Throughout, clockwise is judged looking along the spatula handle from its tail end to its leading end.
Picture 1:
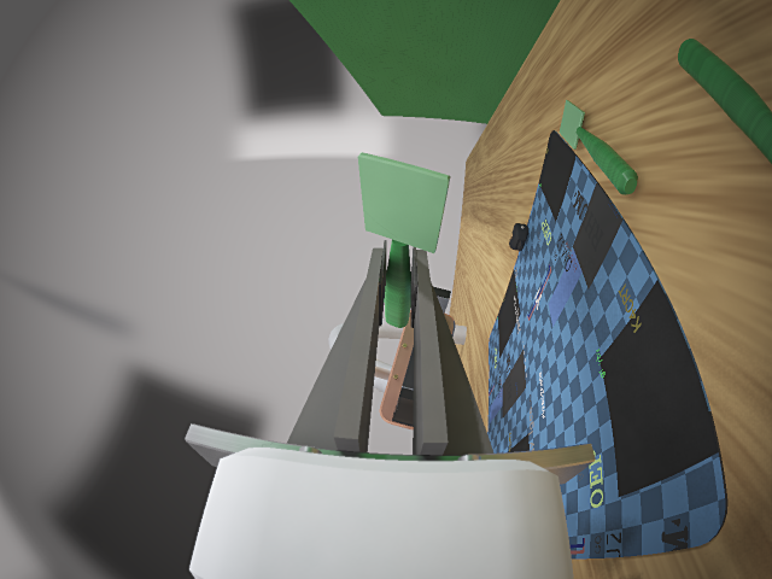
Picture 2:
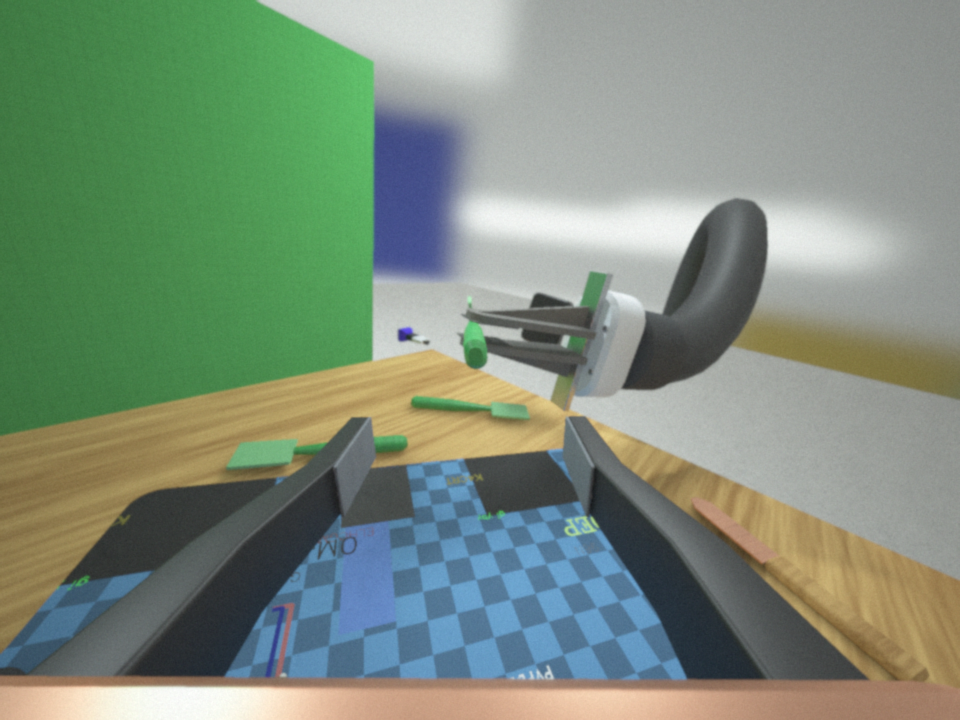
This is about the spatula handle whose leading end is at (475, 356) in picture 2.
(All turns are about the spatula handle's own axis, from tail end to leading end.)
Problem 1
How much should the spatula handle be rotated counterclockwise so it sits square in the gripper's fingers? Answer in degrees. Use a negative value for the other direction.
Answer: +20

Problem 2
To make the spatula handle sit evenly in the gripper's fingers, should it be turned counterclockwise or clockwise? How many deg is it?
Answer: 20° counterclockwise
